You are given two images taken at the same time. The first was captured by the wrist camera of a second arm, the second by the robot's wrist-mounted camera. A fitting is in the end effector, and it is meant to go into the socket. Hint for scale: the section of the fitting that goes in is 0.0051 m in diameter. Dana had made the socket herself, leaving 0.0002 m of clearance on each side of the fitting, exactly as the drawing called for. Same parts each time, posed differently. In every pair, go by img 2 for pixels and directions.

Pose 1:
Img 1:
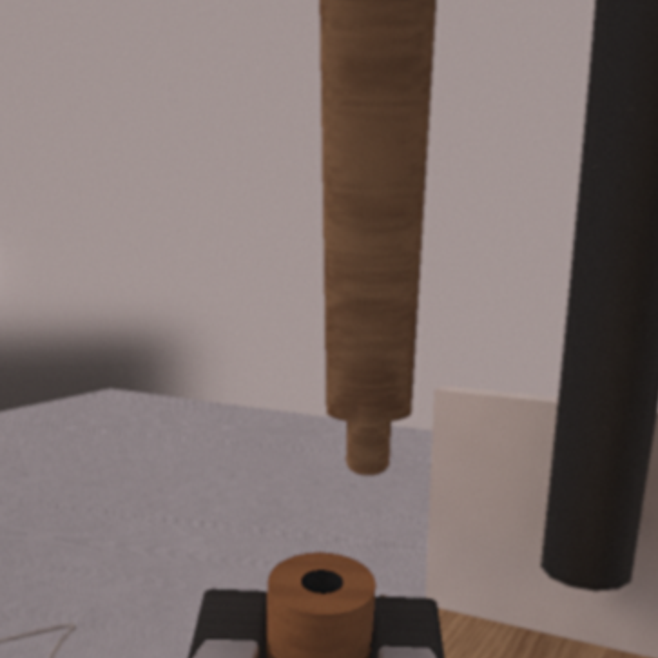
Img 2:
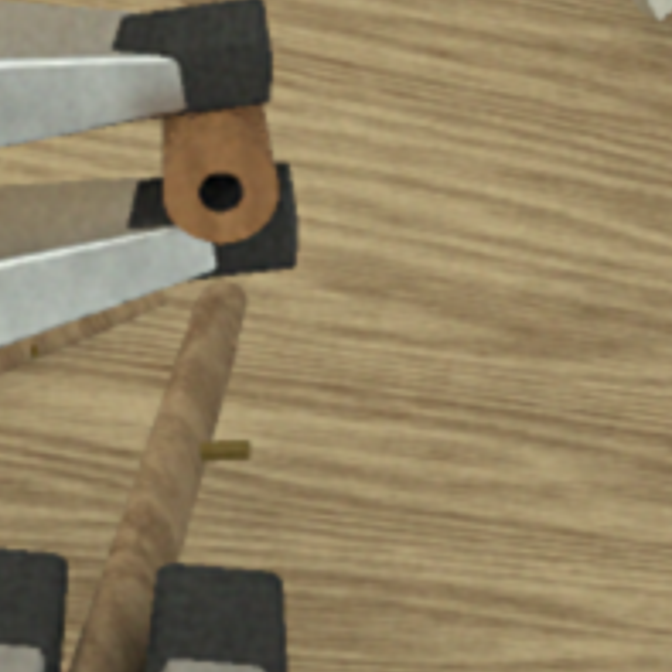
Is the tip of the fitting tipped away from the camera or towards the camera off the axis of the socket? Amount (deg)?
2° away
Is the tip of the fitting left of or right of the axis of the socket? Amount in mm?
1 mm left
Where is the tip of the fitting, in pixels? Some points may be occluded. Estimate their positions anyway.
(224, 300)
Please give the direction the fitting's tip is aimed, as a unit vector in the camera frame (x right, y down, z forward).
[0.17, -0.46, 0.87]

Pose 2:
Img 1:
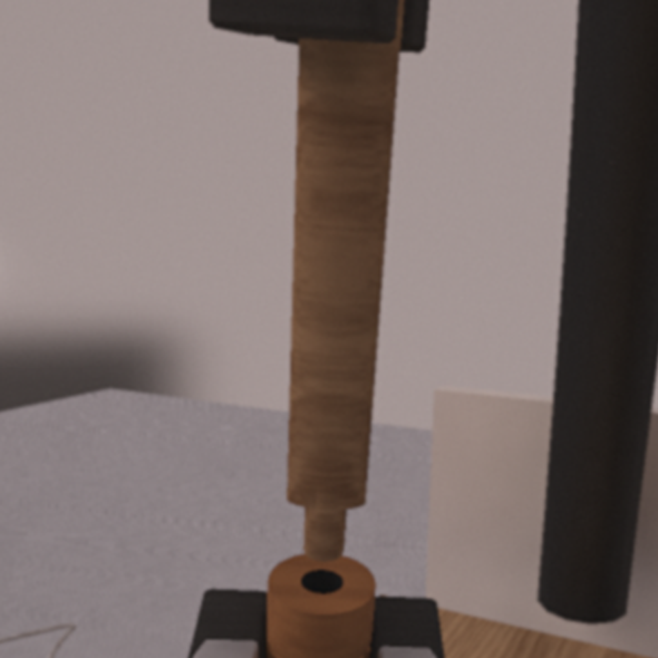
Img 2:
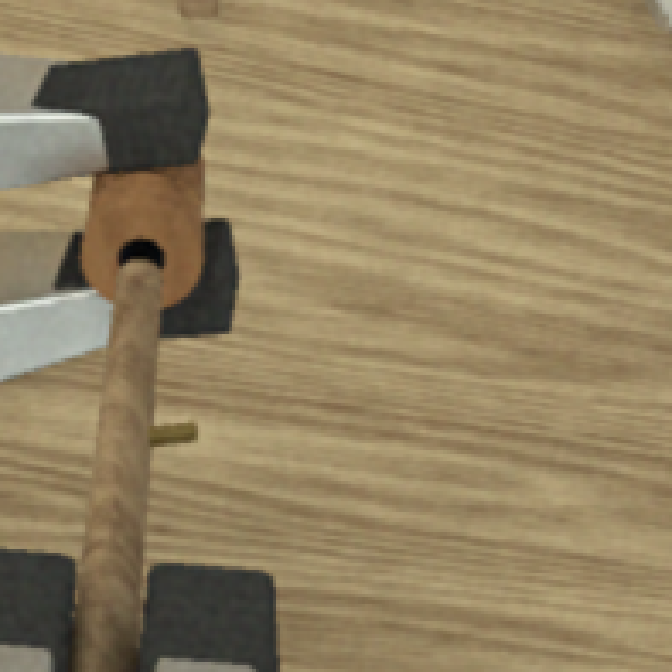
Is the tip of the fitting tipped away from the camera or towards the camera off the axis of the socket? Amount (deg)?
0°
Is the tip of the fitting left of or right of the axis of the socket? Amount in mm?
0 mm
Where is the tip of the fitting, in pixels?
(139, 279)
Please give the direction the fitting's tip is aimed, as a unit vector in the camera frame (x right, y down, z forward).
[0.01, -0.49, 0.87]

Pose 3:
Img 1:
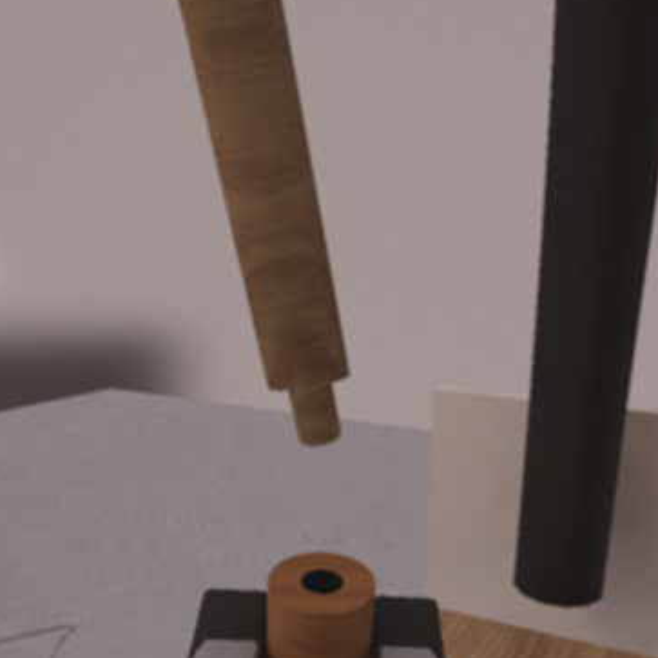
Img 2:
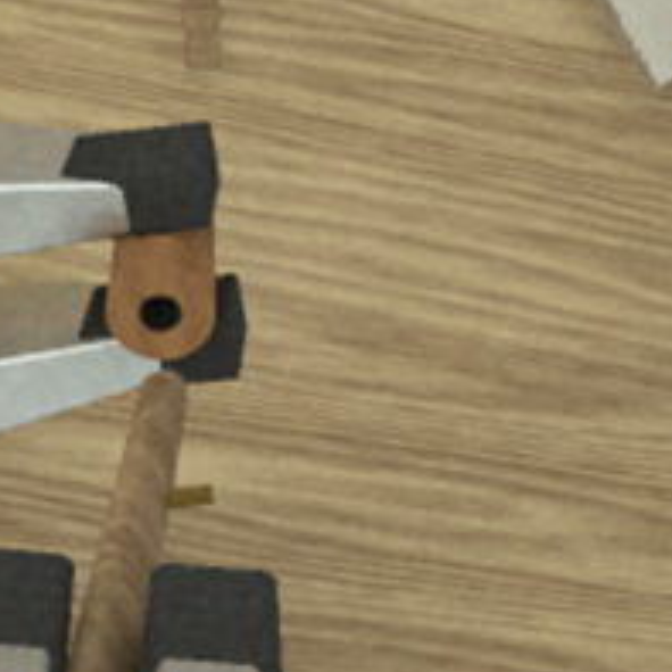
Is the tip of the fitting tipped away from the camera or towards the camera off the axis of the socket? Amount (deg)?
13° away
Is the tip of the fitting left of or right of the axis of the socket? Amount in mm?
1 mm right
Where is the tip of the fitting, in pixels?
(165, 390)
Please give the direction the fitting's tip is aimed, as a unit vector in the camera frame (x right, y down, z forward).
[0.06, -0.27, 0.96]

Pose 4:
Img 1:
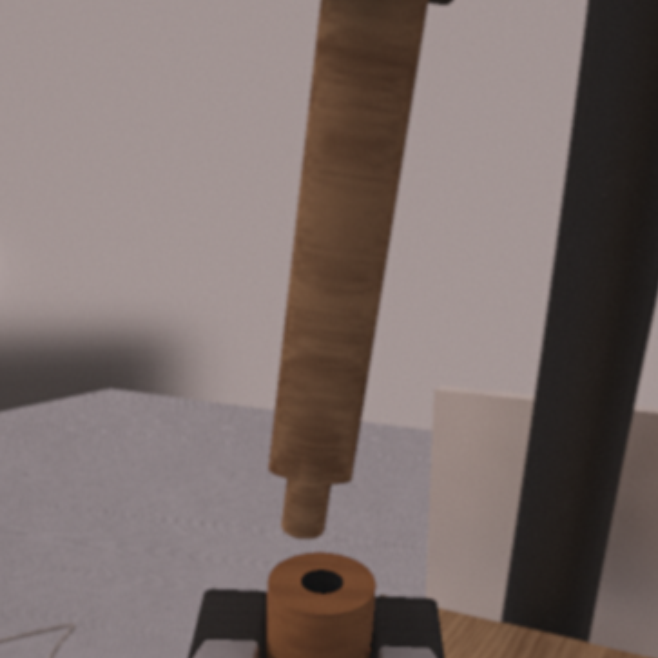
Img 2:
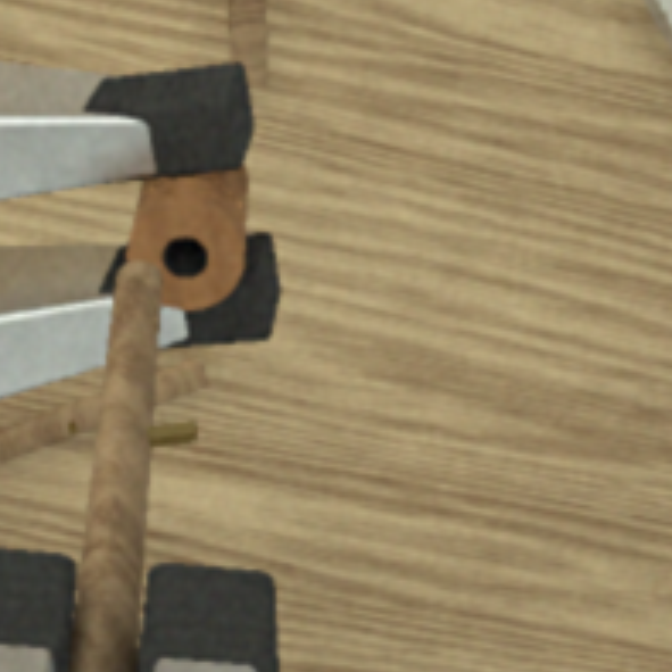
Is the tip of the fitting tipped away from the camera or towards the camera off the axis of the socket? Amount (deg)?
4° towards
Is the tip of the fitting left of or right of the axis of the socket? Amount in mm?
5 mm left
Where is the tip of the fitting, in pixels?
(139, 279)
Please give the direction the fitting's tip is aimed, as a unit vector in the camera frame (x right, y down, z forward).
[0.01, -0.49, 0.87]

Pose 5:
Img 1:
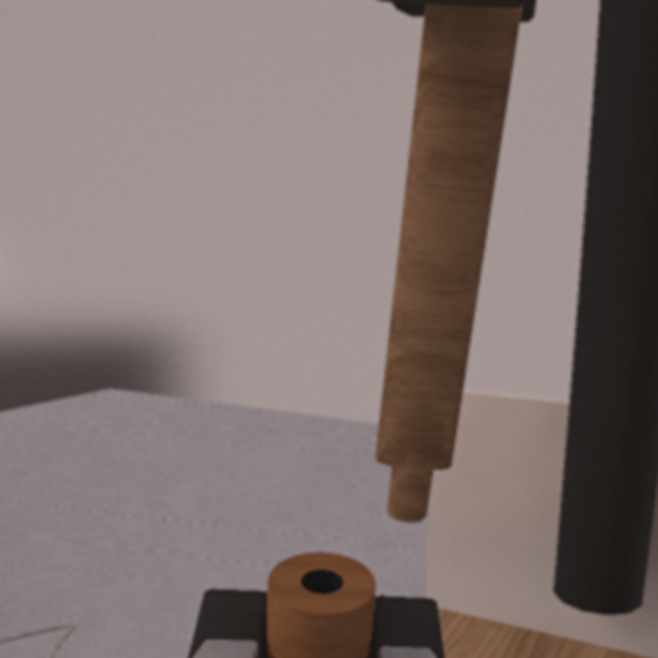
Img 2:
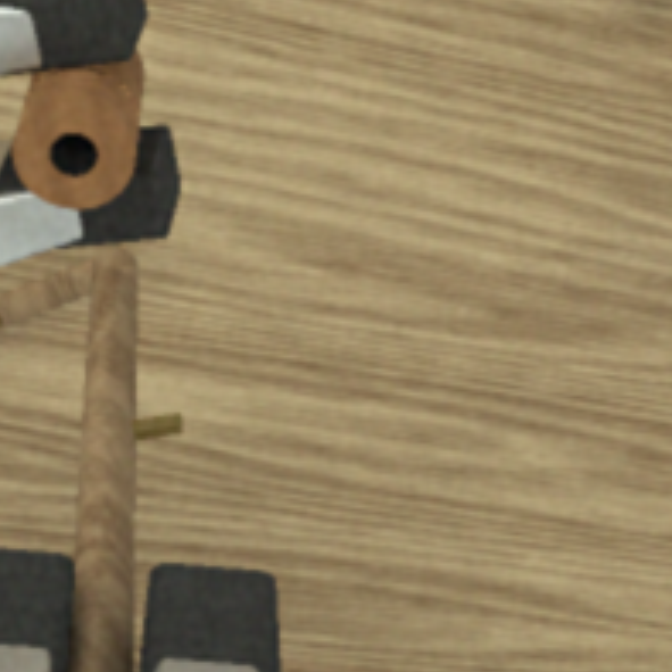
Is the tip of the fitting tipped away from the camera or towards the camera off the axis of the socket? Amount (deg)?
1° towards
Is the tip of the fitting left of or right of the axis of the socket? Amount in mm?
6 mm right
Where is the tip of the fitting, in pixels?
(115, 267)
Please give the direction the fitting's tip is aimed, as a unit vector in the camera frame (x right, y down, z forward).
[-0.03, -0.52, 0.86]
